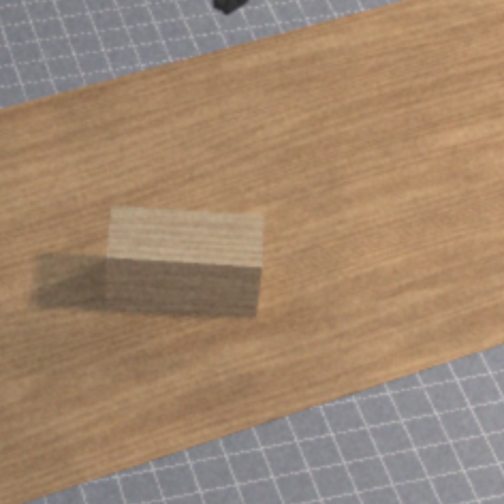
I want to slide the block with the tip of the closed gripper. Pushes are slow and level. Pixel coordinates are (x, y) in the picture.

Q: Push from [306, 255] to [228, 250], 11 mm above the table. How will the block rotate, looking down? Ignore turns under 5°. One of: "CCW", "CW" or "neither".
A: CCW
